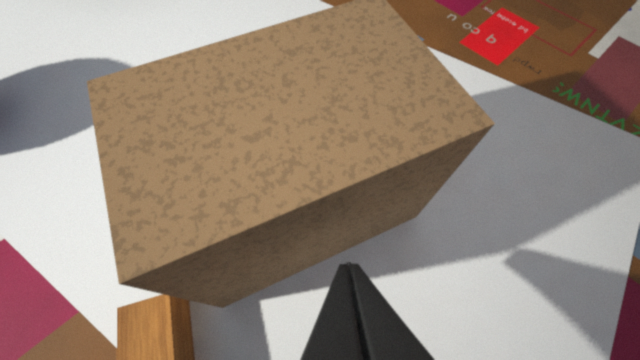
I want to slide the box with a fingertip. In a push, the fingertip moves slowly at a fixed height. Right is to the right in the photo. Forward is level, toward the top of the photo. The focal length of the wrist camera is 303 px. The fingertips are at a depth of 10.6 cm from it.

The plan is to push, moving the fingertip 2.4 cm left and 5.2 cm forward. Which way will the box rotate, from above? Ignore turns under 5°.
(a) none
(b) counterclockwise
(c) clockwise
a
